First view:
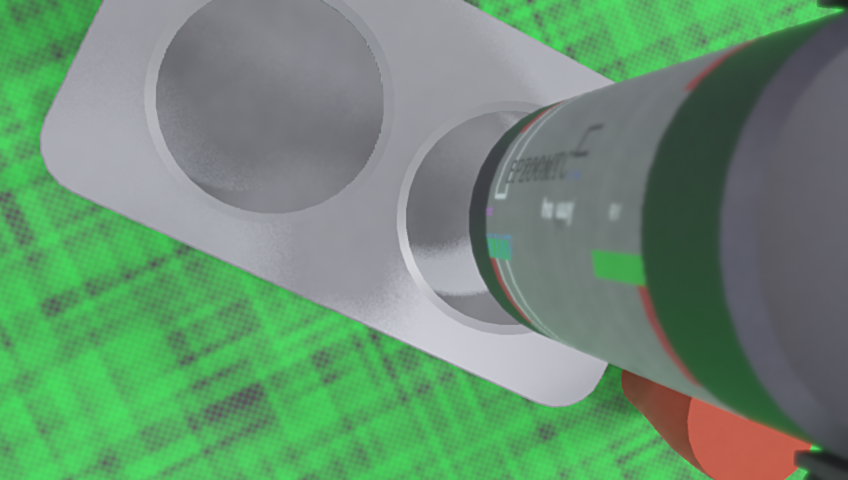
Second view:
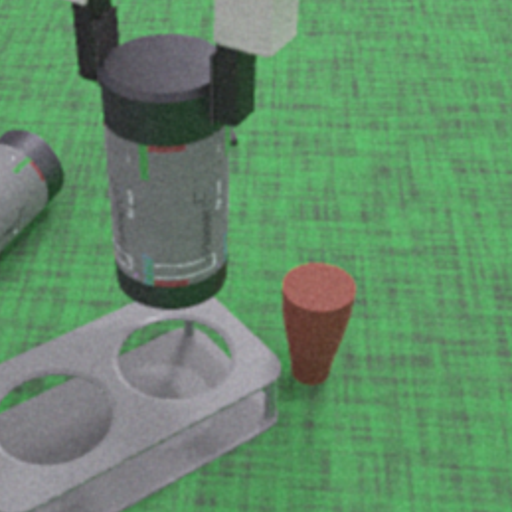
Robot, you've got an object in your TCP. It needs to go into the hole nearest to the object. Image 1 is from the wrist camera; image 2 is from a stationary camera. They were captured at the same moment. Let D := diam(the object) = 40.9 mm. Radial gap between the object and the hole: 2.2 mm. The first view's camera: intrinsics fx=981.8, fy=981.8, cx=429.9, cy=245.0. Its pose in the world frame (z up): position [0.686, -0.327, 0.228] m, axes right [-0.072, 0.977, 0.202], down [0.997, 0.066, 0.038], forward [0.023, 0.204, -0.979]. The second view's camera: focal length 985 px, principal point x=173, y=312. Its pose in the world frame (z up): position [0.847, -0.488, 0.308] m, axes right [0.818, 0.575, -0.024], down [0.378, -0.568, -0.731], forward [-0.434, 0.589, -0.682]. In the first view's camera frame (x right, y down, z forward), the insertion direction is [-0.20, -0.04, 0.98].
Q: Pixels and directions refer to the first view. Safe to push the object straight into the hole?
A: Yes. It's lined up and straight, so push it straight in.
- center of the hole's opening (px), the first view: x=512, y=218
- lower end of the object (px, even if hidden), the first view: x=583, y=221
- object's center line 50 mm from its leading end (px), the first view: x=732, y=227
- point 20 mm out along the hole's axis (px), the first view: x=542, y=219
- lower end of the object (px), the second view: x=172, y=276
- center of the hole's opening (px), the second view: x=174, y=355
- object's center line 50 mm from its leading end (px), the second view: x=168, y=163
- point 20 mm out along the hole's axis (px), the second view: x=172, y=319
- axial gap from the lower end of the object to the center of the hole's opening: 41 mm
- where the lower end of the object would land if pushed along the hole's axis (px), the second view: x=174, y=355
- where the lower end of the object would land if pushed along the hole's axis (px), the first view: x=513, y=218
